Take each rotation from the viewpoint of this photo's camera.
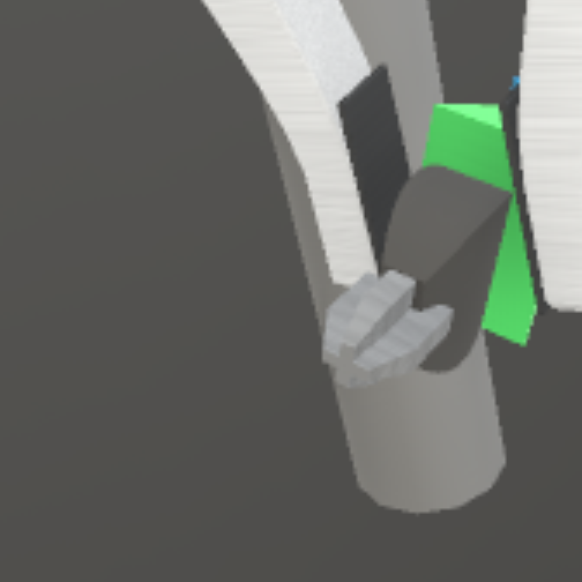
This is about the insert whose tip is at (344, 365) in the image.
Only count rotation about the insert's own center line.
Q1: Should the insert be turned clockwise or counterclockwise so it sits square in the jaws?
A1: Counterclockwise

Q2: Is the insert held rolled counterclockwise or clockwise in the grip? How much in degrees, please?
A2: 21 deg clockwise
